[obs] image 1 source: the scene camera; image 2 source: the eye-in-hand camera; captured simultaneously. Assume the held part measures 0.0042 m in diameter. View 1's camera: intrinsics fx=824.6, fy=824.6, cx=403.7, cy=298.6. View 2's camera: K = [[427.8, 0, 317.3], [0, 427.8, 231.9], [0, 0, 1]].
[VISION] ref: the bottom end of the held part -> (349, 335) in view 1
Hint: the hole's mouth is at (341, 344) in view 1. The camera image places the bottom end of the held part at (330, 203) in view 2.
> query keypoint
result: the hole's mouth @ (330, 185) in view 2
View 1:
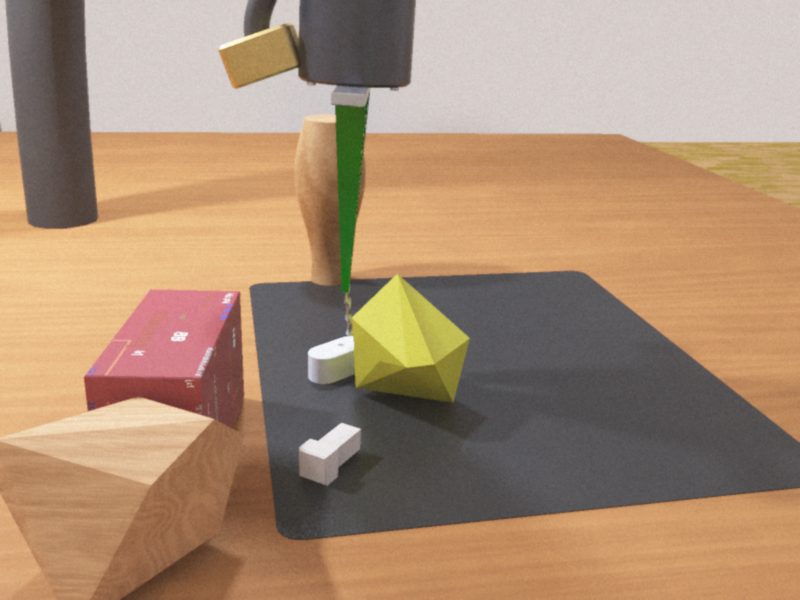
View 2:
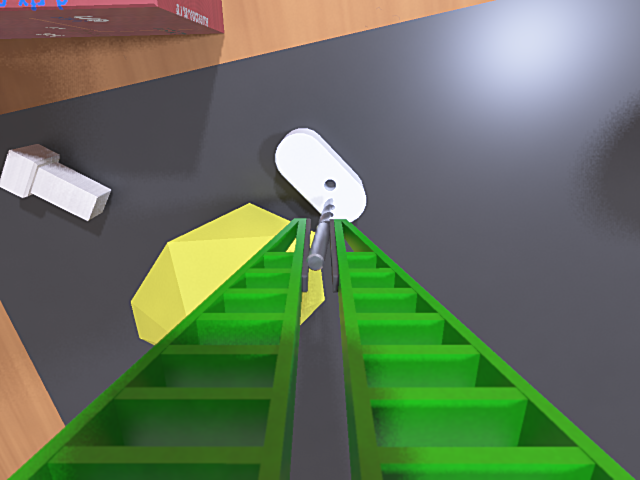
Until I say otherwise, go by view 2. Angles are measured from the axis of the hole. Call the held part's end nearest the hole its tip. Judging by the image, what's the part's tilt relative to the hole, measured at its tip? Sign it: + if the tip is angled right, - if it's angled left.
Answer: 3°
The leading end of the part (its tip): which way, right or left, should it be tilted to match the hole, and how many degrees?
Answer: Left, 3°
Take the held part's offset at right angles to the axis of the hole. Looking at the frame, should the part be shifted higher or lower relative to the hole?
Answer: Higher
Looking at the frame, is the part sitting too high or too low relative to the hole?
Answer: Too low
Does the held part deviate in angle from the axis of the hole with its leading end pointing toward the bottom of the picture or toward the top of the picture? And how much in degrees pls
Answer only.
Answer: Down, 3°
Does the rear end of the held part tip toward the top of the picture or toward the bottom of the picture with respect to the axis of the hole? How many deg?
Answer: Up, 3°
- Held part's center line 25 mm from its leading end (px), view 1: (347, 297)
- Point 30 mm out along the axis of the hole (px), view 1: (341, 299)
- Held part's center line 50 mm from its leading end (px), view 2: (319, 247)
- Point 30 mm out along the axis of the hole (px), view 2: (329, 209)
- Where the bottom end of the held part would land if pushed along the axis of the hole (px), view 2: (330, 198)
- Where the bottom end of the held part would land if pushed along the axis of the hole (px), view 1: (349, 344)
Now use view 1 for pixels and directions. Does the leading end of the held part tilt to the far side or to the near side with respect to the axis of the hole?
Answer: Far side
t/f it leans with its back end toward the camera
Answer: true
